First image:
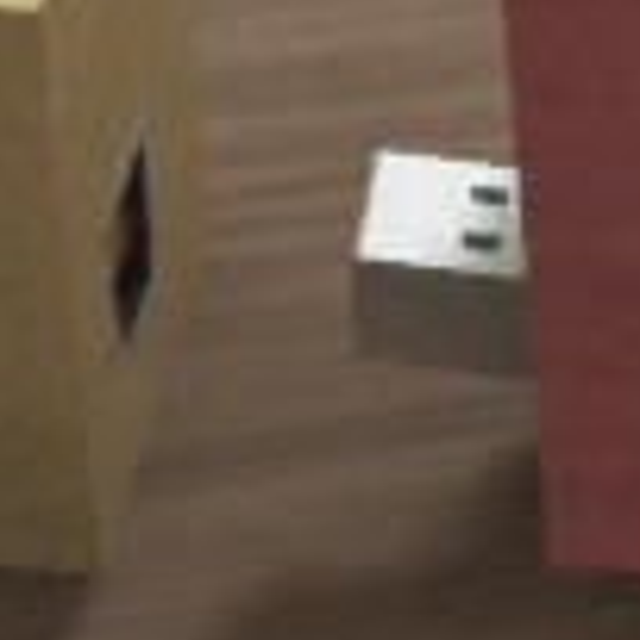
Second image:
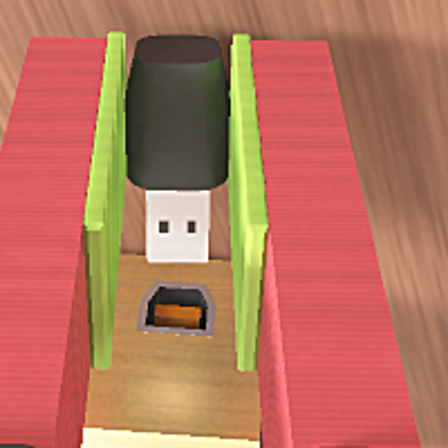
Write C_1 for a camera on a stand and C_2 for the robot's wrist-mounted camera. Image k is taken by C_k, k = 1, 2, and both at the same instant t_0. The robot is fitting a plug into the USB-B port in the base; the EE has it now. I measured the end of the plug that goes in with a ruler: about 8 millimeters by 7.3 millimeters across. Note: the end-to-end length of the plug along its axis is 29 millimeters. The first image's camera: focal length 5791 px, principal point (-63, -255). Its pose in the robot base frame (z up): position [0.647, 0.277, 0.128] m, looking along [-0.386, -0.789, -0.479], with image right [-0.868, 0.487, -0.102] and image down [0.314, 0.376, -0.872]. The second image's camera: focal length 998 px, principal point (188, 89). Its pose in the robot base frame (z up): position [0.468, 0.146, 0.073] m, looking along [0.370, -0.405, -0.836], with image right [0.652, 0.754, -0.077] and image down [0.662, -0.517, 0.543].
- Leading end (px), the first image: (360, 261)
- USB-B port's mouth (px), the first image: (131, 252)
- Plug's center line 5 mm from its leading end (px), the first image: (465, 275)
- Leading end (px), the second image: (178, 247)
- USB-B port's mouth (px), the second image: (177, 307)
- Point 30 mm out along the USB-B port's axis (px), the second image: (180, 133)
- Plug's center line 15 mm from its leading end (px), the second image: (177, 149)
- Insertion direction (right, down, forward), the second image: [-0.02, 0.84, 0.55]
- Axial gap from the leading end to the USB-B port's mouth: 11 mm
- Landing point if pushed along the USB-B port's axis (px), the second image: (177, 307)
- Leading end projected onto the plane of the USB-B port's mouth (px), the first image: (131, 252)
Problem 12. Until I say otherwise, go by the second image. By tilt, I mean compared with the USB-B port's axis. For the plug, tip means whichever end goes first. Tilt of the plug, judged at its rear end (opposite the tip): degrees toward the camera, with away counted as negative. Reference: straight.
-8°
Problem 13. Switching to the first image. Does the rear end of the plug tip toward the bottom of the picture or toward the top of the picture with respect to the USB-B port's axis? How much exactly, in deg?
5 deg down
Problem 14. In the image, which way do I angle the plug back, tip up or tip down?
Tip down
